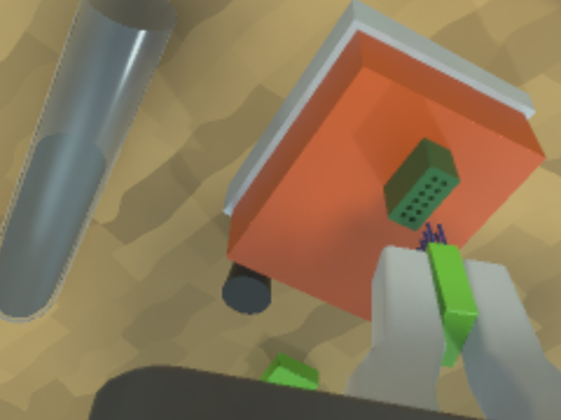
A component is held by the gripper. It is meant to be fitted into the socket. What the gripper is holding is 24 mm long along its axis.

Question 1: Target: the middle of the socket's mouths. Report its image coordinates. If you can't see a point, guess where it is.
(423, 199)
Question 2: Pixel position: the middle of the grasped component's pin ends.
(425, 245)
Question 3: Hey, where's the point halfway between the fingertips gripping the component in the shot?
(437, 277)
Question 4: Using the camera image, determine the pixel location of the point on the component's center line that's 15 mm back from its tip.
(440, 300)
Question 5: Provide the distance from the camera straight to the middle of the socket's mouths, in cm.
17.6 cm
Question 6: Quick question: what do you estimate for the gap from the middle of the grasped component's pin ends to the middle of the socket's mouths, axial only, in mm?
13
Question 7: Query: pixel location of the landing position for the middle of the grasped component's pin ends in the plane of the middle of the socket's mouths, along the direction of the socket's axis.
(417, 206)
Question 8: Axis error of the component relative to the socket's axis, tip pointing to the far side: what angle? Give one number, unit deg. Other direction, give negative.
-2.8
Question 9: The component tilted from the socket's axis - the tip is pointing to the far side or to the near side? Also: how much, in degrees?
2.8 degrees to the near side
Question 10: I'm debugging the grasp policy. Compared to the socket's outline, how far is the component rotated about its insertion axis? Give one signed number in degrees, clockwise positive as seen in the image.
-19.0°
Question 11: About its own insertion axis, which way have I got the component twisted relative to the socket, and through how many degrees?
Counterclockwise, through 19.0 degrees.
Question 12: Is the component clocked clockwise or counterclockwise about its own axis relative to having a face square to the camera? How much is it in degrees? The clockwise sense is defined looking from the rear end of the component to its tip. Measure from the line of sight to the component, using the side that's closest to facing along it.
25.8 degrees clockwise
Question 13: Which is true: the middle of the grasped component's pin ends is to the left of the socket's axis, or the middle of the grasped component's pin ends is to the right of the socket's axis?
Left
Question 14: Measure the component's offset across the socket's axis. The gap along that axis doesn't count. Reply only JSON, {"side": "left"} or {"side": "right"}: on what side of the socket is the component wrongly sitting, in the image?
{"side": "left"}
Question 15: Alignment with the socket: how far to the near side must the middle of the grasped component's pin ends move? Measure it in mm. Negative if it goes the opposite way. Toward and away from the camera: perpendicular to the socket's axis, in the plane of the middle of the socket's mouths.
+2
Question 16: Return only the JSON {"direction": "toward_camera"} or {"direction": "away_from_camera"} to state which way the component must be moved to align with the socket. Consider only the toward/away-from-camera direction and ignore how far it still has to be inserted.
{"direction": "toward_camera"}
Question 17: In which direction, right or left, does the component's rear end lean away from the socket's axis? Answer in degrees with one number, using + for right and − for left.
+1.9
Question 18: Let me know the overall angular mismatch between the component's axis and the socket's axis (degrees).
3.4
